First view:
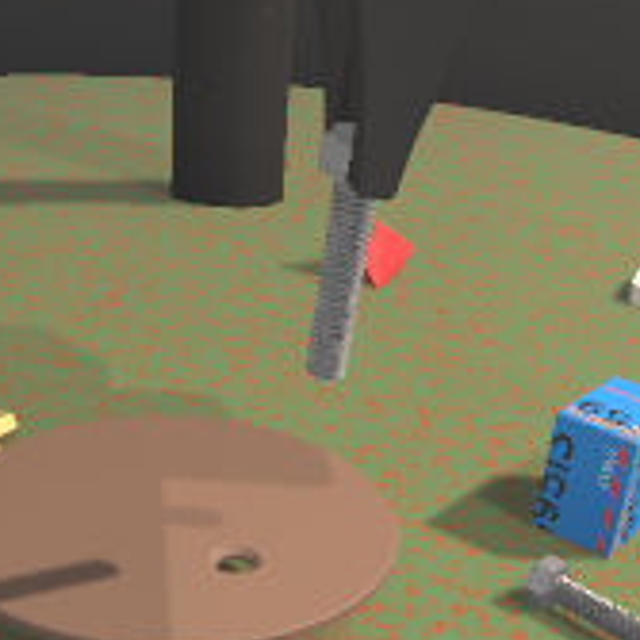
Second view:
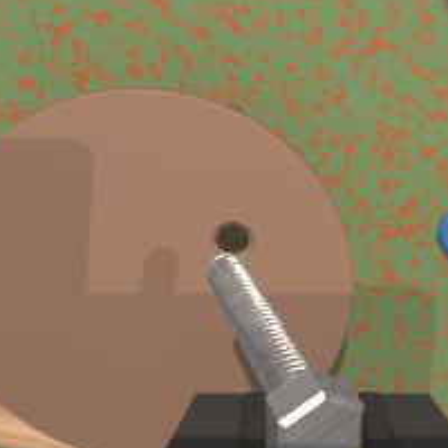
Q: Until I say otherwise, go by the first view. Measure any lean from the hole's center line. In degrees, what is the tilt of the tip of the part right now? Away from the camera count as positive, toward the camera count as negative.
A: +17.3°

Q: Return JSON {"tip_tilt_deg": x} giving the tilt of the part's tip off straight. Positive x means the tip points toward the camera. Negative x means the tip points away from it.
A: {"tip_tilt_deg": -17.3}

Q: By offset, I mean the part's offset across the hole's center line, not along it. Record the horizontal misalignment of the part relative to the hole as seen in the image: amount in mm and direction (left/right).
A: 11.8 mm right

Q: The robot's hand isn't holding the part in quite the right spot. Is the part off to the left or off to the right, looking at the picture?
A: It's off to the right.

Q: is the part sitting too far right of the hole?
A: yes

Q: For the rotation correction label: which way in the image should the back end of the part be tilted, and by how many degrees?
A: Left, 3.1°
